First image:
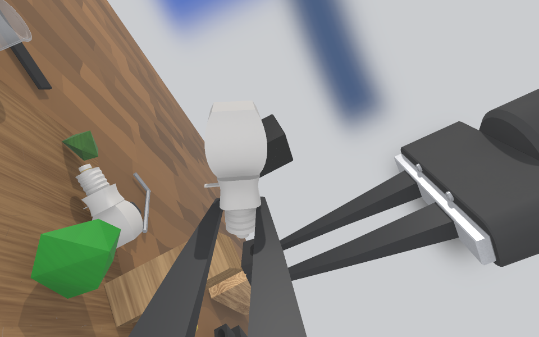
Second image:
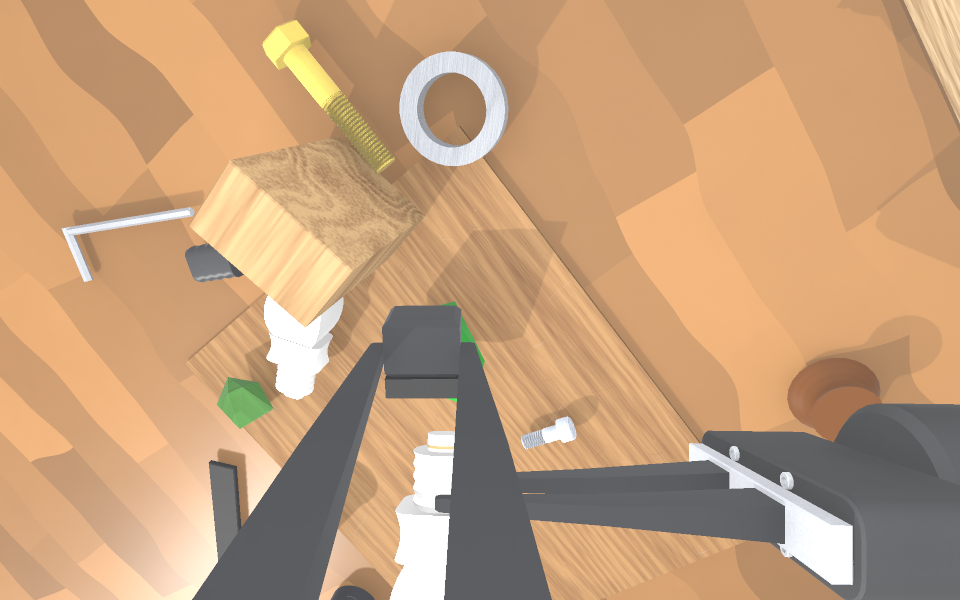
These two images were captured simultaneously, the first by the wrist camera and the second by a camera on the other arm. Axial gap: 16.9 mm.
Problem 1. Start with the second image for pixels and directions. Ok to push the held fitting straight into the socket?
No. Tilt the held fitting's rear end 2° right and 18° farther from the camera, pivoting on its leading end. Roll it 6° clockwise, as seen from its rear end. Move the held fitting 5.9 mm left and 0.8 mm closer to the camera. Then push it straight in.
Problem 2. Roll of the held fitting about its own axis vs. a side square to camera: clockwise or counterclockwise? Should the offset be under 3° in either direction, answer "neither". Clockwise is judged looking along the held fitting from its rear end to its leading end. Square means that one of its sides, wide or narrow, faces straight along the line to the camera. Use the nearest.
counterclockwise
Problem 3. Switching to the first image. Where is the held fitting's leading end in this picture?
[242, 232]
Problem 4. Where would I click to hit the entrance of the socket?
[256, 248]
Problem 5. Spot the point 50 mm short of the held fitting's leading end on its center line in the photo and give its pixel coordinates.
[236, 145]
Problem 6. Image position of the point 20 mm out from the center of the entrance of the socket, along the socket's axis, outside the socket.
[243, 221]
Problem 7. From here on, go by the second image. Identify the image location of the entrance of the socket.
[425, 386]
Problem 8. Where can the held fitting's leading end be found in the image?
[445, 433]
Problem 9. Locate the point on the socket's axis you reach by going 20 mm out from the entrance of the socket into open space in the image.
[427, 443]
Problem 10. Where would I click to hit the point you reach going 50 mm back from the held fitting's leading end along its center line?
[443, 590]
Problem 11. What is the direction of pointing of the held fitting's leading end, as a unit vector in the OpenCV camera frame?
[0.01, -1.00, 0.02]
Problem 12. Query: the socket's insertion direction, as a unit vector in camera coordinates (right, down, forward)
[0.00, -0.96, -0.29]
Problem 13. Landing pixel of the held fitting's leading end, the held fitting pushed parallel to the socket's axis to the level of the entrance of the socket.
[444, 384]
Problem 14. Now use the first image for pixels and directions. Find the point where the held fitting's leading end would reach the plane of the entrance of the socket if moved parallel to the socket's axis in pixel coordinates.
[253, 255]
